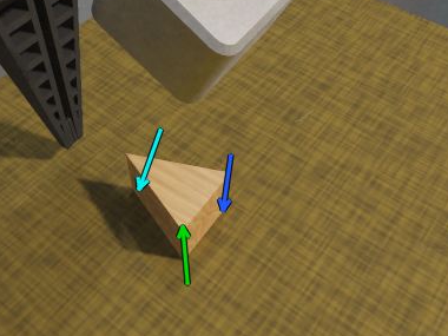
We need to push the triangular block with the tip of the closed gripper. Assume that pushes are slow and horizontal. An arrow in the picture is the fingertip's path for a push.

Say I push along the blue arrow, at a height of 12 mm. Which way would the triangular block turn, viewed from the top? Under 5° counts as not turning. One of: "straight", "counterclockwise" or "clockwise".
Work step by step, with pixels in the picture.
The push goes from (230, 155) to (223, 209).
In the picture, it goes mostly down.
The center of mass is at (179, 201).
The push's line passes right of the center of mass.
Pushing down, right of the center of mass, turns it clockwise.
Answer: clockwise
